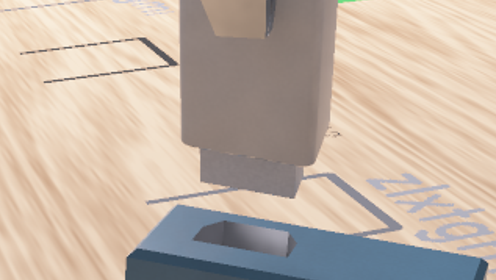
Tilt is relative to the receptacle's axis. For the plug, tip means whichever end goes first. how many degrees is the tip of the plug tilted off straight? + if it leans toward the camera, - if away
-18°
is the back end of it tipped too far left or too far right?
left
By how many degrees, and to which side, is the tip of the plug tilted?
3° to the right
